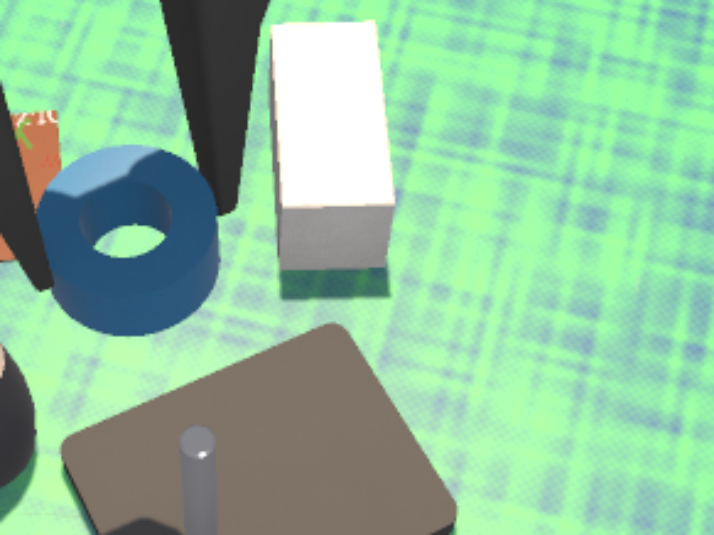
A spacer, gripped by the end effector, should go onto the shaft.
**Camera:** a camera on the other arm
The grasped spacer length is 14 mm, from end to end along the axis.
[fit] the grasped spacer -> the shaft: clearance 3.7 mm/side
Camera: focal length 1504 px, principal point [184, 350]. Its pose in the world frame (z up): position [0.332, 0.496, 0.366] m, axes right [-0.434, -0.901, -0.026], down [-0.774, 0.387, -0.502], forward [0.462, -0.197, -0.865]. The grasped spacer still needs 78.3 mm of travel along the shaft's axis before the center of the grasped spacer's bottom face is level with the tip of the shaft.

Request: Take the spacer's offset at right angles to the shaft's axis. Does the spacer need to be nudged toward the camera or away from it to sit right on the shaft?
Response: Away from it

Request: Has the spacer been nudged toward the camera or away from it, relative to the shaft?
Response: Toward it

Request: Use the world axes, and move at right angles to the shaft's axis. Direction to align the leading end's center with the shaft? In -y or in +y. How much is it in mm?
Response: -y, 11 mm

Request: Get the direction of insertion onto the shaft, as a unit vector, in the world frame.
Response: [0.00, 0.00, -1.00]

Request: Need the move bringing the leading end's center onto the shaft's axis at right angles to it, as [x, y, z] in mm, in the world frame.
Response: [-0.9, -10.7, 0.0]

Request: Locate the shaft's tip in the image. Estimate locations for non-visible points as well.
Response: [197, 439]

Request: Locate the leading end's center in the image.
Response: [133, 261]

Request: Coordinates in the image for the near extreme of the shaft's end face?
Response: [198, 453]

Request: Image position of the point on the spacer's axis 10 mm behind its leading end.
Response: [127, 230]

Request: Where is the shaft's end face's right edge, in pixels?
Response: [212, 438]

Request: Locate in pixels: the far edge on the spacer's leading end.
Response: [128, 190]

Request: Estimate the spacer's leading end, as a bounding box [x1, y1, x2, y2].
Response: [46, 190, 219, 337]

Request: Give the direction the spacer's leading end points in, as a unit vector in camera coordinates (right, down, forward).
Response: [0.06, 0.49, 0.87]

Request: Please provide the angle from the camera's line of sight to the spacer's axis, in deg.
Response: 33°

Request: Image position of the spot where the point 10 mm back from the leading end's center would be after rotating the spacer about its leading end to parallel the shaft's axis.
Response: [129, 229]

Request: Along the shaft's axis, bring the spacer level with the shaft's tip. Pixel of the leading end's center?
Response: [152, 455]
